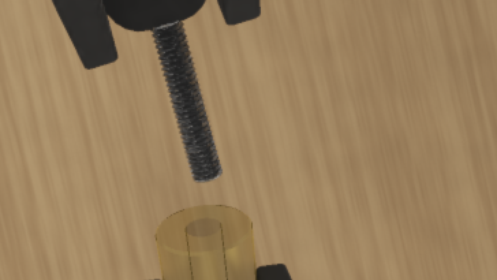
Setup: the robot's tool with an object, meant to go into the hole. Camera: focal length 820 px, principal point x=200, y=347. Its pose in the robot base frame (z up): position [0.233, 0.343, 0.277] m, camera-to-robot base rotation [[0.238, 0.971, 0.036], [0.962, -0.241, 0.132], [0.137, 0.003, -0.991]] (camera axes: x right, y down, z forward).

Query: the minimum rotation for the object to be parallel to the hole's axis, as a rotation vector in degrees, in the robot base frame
[-4, 7, -6]

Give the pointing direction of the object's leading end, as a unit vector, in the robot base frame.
[0.87, 0.12, -0.48]

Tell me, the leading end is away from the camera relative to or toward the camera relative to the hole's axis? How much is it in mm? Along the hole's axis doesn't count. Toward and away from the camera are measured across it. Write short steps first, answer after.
Leading end at x=207, y=176, hole at x=203, y=227
Gap along the axis ≈ 3.2 mm
Pushed straight in, it lands at x=210, y=195
Its miss has a component of 31.0 px away from the camera
Scale that way ≈ 3.13 px/mm
Offset = 31.0 / 3.13 = 9.9 mm
Answer: Away, 9.9 mm

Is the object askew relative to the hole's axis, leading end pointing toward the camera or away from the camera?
Toward

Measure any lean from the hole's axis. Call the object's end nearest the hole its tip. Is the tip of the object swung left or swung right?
It's swung right.

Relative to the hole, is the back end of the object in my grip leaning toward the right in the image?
No

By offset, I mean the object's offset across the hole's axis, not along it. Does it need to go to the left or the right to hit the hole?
left

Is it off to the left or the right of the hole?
right
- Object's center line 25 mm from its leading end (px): x=162, y=12
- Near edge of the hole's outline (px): x=204, y=236
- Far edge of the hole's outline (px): x=202, y=218
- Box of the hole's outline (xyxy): [185, 218, 221, 236]
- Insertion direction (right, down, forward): [0.11, 0.78, 0.61]
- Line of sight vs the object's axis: 69°
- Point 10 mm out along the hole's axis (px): x=195, y=165
